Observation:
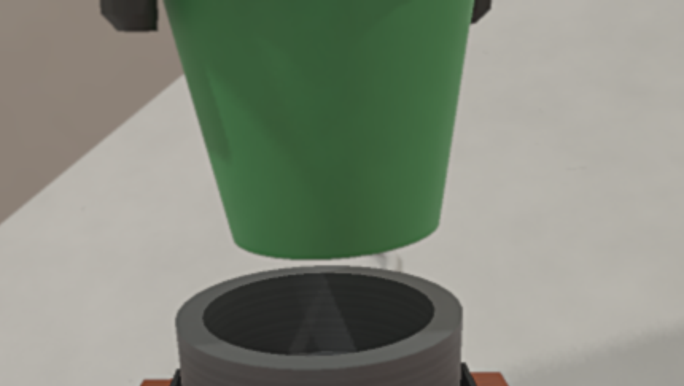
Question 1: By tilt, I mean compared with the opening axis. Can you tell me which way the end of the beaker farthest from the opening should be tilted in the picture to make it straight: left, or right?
Right
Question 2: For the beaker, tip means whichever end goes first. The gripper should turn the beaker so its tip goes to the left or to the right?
So the tip goes to the left.
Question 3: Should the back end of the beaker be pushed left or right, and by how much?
Right, 3°
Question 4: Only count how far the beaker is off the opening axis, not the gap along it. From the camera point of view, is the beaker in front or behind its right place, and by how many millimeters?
Behind, 3 mm
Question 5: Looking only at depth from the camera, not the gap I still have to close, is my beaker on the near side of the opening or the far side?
It's on the far side.
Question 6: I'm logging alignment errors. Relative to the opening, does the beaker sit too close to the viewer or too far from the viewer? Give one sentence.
It sits too far from the viewer.
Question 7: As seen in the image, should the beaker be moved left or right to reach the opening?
Left
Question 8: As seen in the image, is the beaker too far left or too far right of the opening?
Too far right
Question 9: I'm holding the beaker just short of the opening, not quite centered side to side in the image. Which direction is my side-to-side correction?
Leftward.
